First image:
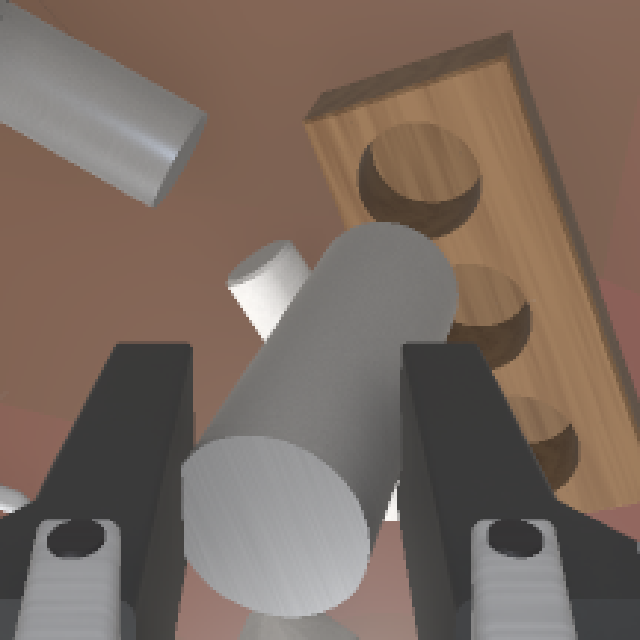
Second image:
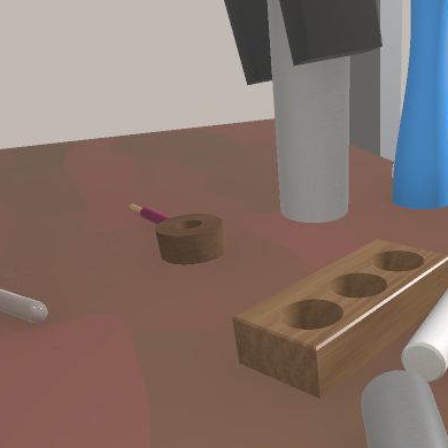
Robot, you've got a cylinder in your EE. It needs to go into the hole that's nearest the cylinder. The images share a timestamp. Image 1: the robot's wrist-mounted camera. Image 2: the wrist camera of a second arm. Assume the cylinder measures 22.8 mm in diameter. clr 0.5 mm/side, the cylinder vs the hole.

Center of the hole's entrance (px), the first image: (418, 182)
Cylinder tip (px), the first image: (386, 289)
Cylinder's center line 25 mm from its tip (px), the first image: (348, 366)
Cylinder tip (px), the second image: (314, 209)
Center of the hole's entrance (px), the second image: (311, 313)
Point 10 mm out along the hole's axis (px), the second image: (309, 289)
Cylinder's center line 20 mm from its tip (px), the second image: (312, 149)
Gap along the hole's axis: 3.92 cm
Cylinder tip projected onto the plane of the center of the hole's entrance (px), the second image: (321, 311)
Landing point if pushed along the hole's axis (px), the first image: (414, 199)
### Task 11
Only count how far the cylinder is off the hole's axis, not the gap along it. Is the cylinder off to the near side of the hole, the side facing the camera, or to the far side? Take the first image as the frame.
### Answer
far
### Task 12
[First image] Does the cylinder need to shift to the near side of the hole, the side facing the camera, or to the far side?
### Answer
near
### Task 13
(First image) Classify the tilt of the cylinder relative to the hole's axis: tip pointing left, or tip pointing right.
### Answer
Right
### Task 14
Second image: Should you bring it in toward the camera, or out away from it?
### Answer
In toward the camera
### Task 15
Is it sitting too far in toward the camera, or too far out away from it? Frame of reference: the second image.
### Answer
Too far out away from it
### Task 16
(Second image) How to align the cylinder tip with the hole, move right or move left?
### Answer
Left
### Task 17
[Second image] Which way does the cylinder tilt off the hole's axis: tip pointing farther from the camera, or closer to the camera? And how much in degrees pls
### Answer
4° farther
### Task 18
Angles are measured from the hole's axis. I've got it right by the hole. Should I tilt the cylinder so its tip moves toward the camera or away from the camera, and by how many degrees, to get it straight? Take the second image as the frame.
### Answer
Tip toward the camera, 4°
